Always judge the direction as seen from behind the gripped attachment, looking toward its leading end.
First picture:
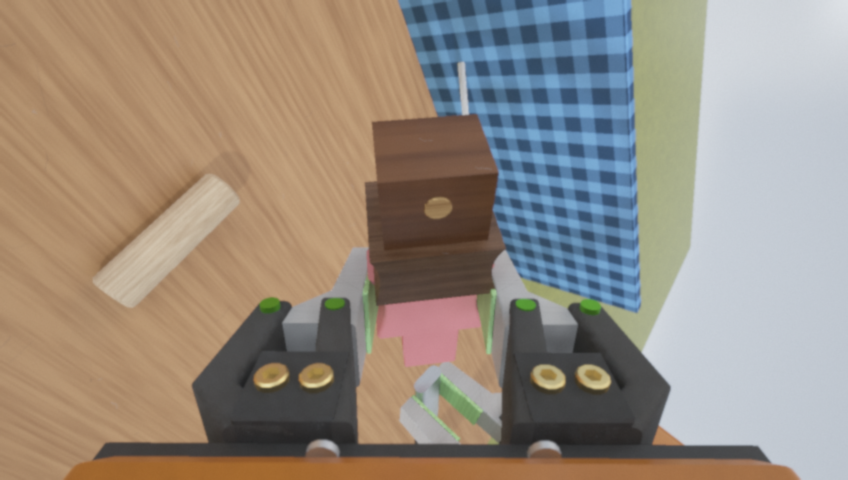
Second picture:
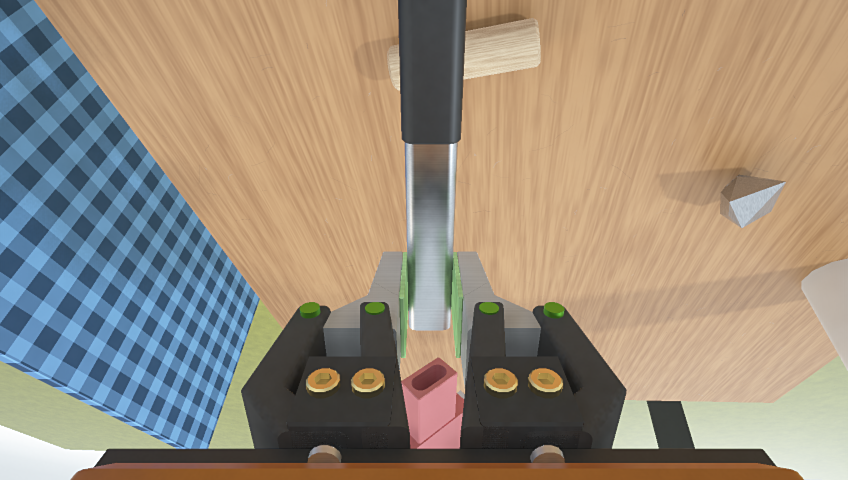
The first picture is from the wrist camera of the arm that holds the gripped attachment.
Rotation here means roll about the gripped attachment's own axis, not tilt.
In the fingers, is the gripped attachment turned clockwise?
No

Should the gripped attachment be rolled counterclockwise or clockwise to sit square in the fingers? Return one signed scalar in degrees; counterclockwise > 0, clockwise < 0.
-8

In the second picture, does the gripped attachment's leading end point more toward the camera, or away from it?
Toward
